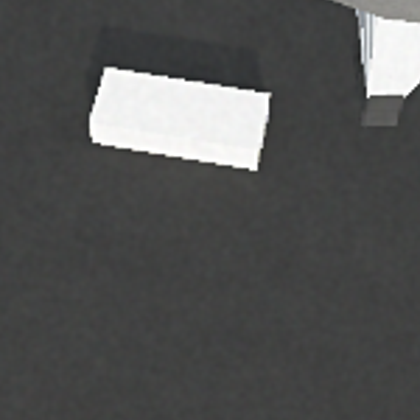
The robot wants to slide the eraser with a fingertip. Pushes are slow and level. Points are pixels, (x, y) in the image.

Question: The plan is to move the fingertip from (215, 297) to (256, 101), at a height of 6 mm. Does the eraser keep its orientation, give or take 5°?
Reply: No
